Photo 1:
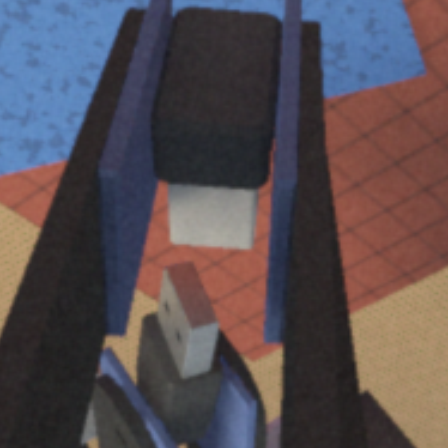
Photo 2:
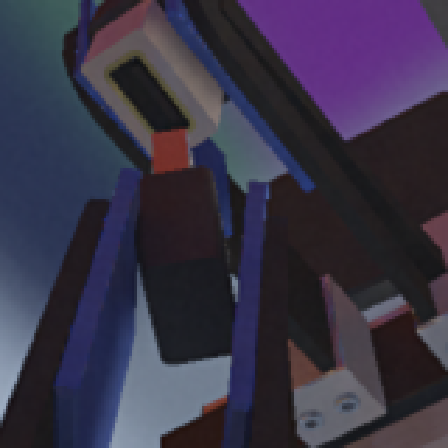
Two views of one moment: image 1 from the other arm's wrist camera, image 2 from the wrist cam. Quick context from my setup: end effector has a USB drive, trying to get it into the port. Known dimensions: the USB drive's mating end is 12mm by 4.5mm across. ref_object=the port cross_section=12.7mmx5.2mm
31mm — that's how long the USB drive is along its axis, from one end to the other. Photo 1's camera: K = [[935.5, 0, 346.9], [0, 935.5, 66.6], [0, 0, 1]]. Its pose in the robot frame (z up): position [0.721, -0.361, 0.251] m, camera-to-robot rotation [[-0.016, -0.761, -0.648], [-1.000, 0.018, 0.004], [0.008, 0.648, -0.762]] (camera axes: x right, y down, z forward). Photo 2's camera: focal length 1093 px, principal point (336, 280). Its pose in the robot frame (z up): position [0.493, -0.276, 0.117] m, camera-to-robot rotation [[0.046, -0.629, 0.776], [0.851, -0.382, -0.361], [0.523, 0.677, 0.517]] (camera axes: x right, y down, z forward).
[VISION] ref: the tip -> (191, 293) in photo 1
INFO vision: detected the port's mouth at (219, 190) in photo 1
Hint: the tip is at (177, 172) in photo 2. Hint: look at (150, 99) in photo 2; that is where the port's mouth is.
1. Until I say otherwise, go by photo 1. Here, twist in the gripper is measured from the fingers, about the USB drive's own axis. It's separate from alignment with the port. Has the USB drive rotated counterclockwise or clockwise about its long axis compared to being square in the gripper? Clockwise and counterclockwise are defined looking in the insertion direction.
Counterclockwise

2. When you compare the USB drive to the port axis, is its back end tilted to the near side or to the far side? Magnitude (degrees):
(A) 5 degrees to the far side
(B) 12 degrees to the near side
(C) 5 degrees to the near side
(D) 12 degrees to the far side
C

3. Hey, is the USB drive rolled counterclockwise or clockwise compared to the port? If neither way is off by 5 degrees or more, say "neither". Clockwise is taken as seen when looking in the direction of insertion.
Clockwise

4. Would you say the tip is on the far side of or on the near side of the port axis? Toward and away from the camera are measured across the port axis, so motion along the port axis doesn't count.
Near side

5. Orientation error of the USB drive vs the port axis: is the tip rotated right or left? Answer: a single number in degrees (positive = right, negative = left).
7
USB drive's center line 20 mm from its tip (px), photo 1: (177, 372)
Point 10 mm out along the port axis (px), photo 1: (219, 234)
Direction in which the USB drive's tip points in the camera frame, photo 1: [0.21, -0.77, -0.60]
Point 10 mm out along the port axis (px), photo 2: (141, 130)
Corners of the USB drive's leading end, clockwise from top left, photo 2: (150, 133), (186, 127), (202, 210), (168, 215)
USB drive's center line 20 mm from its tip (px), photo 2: (185, 256)
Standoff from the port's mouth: 18 mm
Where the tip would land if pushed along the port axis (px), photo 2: (190, 112)
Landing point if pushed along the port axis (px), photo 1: (189, 216)
